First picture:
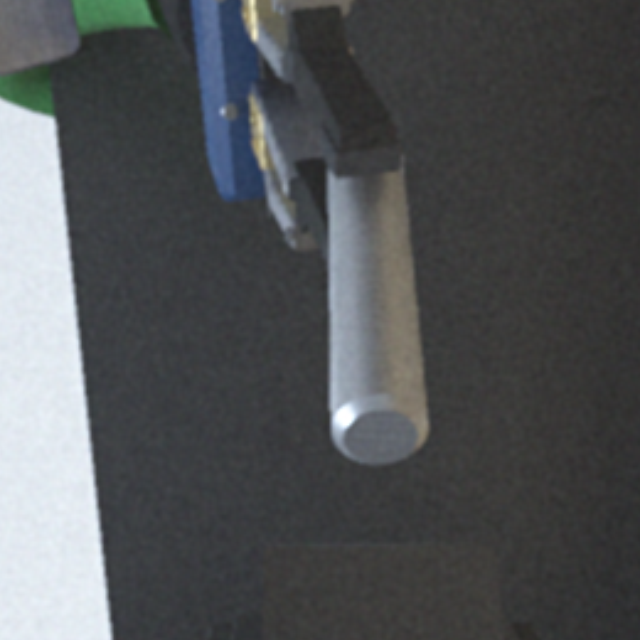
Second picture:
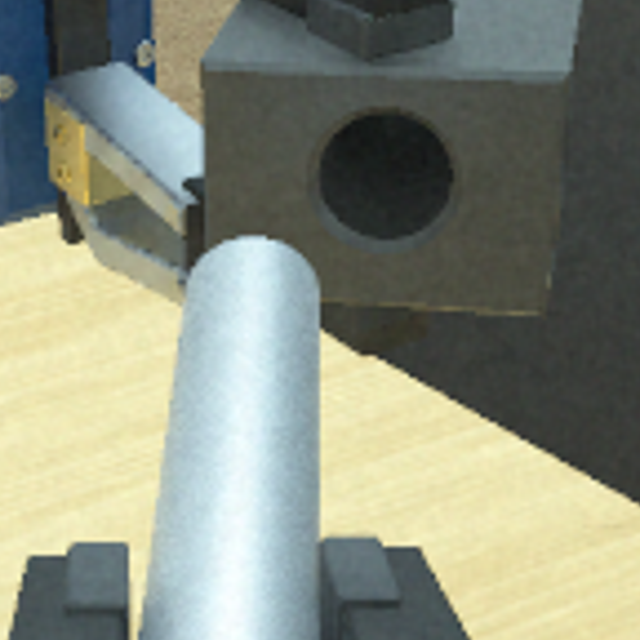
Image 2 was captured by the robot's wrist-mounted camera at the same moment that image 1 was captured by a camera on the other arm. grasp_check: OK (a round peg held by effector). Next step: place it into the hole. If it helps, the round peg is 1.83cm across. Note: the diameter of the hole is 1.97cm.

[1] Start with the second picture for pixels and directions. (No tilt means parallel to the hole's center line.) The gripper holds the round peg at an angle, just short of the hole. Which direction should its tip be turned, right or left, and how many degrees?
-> Right, 9 degrees
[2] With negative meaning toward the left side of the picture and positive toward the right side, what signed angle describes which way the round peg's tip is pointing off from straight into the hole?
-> -9°
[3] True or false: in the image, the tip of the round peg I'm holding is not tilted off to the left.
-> False
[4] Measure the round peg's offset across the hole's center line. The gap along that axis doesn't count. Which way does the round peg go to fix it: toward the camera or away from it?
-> Toward the camera, 8 mm.
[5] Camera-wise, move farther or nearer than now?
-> Nearer
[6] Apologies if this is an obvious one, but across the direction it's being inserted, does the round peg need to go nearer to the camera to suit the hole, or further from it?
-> nearer
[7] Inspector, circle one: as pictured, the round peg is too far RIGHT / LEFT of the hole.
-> Left
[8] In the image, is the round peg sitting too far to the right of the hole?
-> No
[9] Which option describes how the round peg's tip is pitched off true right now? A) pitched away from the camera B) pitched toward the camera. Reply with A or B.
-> A
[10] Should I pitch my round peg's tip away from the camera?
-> No.
